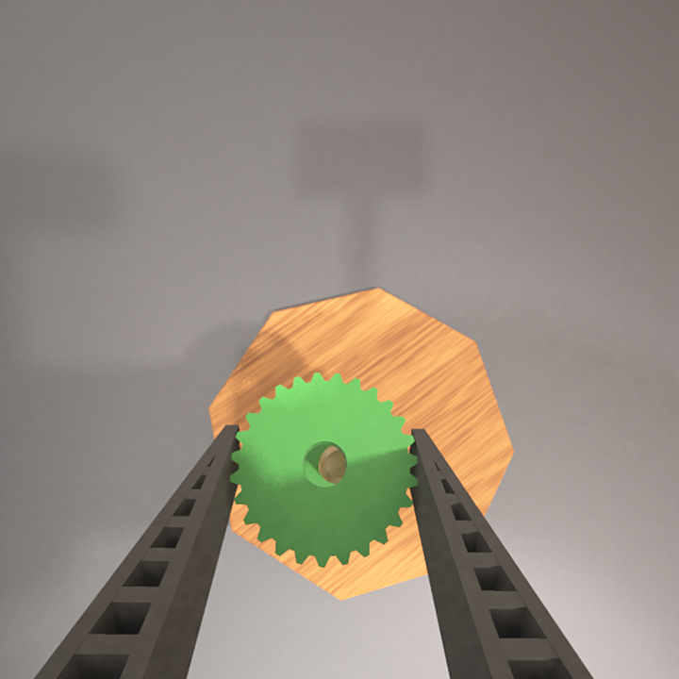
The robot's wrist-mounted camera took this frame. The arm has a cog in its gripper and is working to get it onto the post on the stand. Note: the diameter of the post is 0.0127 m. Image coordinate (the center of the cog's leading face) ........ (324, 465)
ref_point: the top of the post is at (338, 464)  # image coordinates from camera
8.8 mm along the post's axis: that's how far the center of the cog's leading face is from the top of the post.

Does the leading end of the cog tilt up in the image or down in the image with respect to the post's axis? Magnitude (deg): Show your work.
Leading end at (324, 465)
10 mm back along its center line: (324, 463)
If it were straight, that would be at (325, 465)
The difference has a component of 2.1 px up in the image
At about 3.64 px/mm, that's 2.1 / 3.64 = 0.6 mm
Its tail end leans asin(0.6 / 10) = 3° that way, so its leading end points down in the image
Answer: Down, 3 degrees
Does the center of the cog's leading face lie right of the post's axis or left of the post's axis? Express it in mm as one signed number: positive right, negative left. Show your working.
Leading end at (324, 465), post at (338, 464)
Gap along the axis ≈ 8.8 mm
Pushed straight on, it lands at (324, 466)
Its miss has a component of 14.6 px left
Scale that way ≈ 3.1 px/mm
Offset = 14.6 / 3.1 = 4.7 mm
Answer: -4.7
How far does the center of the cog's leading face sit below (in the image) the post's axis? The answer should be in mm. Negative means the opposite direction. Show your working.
Leading end at (324, 465), post at (338, 464)
Gap along the axis ≈ 8.8 mm
Pushed straight on, it lands at (324, 466)
Its miss has a component of 2.1 px down in the image
Scale that way ≈ 3.21 px/mm
Offset = 2.1 / 3.21 = 0.7 mm
Answer: 0.7
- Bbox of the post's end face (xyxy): [325, 450, 352, 478]
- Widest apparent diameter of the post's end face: 28 px
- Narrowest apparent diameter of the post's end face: 27 px
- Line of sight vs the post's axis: 3 degrees
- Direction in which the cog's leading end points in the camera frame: [-0.03, 0.33, 0.94]
